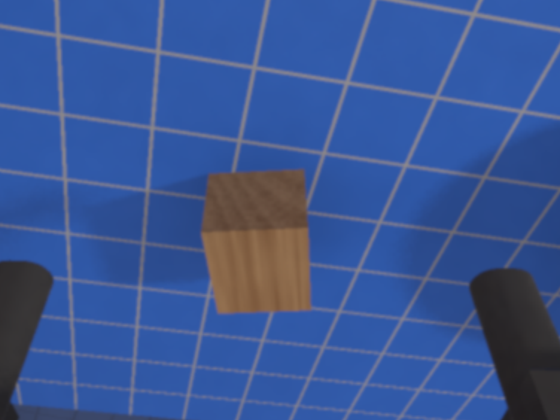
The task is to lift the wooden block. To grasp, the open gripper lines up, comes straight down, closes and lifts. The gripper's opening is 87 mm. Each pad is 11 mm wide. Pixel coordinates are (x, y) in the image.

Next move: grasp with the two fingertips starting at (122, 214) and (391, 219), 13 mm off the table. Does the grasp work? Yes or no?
Yes
